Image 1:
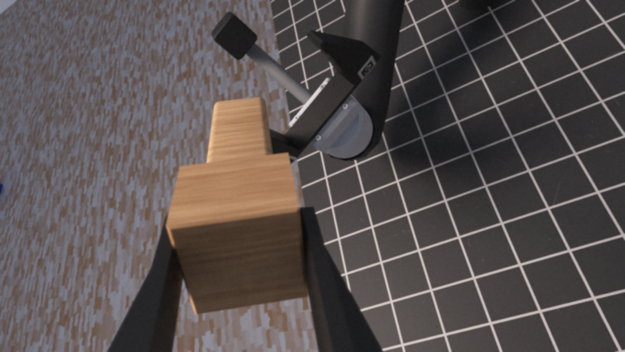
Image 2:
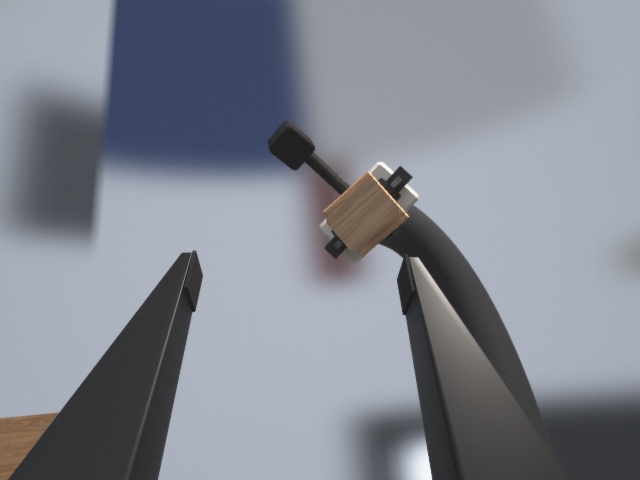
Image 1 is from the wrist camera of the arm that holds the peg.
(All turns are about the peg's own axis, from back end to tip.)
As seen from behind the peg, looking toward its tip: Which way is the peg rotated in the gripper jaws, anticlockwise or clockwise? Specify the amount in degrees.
Anticlockwise, 5.7 degrees
